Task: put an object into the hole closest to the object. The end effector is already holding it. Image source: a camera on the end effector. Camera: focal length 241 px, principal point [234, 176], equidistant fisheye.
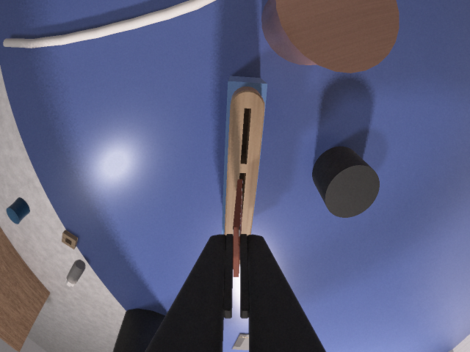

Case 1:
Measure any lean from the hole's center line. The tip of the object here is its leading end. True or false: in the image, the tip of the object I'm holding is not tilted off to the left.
True
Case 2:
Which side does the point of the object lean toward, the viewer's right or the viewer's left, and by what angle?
The viewer's right, 2°
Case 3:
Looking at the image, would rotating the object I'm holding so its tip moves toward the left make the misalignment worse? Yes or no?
No
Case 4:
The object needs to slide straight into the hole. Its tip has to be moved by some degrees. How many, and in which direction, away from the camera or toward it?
2 degrees, toward the camera.
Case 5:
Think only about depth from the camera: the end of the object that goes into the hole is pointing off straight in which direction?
Away from the camera
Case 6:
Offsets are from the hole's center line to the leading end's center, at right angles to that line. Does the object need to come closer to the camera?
No.
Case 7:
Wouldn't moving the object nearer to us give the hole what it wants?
No
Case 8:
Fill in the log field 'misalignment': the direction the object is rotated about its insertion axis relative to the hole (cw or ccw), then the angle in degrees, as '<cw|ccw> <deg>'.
ccw 3
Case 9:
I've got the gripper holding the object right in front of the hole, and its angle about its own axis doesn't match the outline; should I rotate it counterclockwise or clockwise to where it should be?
Rotate it 3° clockwise.
